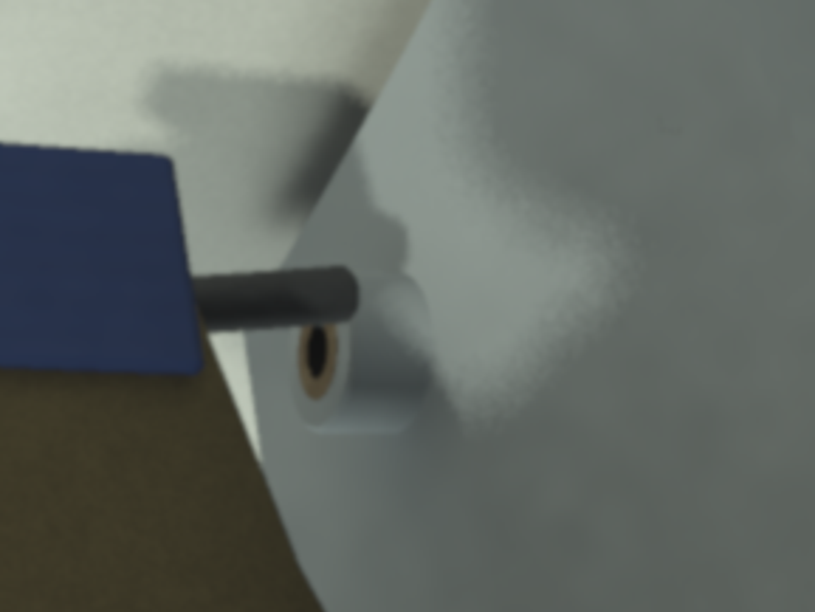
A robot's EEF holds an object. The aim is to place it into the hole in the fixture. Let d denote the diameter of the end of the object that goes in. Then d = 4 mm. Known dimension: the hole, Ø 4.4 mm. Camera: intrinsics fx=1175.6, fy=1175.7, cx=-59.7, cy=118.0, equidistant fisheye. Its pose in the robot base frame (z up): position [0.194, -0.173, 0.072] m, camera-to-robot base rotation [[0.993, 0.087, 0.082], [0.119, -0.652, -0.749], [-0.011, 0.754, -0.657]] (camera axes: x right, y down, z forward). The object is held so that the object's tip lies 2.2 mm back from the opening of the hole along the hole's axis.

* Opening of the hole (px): [317, 350]
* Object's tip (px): [352, 293]
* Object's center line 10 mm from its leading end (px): [213, 303]
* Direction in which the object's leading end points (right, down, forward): [1.00, -0.04, 0.01]
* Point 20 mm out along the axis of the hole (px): [66, 339]
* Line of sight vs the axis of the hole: 66.2°
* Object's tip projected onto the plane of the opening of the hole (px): [381, 294]
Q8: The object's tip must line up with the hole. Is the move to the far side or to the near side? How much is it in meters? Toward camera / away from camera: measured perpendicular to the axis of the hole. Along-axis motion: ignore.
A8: 0.0106 m to the far side
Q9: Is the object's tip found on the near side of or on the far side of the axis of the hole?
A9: Near side
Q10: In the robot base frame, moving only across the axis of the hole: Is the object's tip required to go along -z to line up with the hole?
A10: Yes
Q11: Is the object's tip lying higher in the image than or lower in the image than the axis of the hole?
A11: Higher
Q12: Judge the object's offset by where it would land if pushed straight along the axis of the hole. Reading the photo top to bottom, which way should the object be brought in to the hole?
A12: Toward the bottom
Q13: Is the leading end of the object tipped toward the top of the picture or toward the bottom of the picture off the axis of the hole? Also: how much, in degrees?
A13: 6.7° up
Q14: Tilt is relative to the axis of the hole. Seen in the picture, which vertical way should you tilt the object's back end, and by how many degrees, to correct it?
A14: Up, 6.7°
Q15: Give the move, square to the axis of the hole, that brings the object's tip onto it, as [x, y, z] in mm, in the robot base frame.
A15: [0.0, -11.3, -2.0]
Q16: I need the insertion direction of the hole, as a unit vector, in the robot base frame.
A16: [1.00, 0.00, 0.00]
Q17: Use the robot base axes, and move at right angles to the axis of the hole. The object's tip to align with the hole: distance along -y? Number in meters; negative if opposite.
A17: 0.0113
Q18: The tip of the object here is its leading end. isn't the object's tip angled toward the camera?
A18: yes
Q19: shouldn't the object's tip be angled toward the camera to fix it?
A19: no
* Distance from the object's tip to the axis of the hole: 0.0114 m
